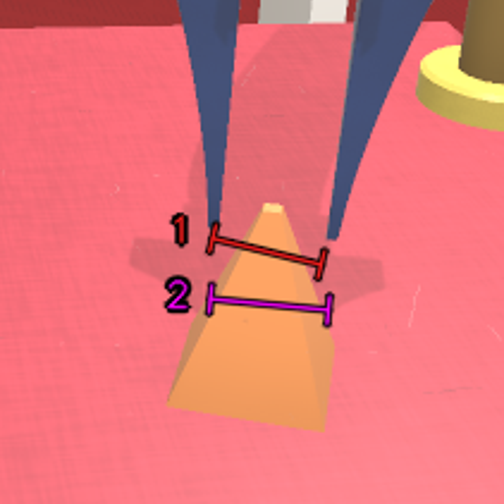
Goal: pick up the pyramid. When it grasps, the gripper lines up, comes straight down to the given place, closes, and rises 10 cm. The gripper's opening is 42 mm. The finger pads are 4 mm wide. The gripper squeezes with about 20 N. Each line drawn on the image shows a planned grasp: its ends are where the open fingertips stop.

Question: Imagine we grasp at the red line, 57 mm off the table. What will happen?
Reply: It's held firmly, and lifts cleanly.
